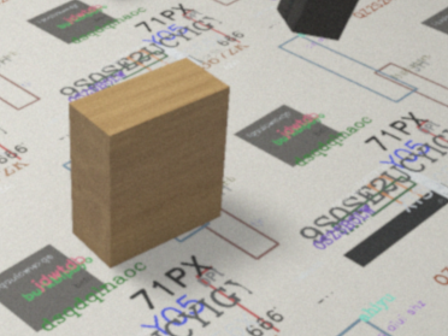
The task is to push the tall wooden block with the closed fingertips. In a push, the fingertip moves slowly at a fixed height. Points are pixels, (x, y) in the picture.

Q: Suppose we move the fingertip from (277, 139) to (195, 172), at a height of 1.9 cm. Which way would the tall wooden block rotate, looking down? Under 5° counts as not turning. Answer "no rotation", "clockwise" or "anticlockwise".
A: no rotation
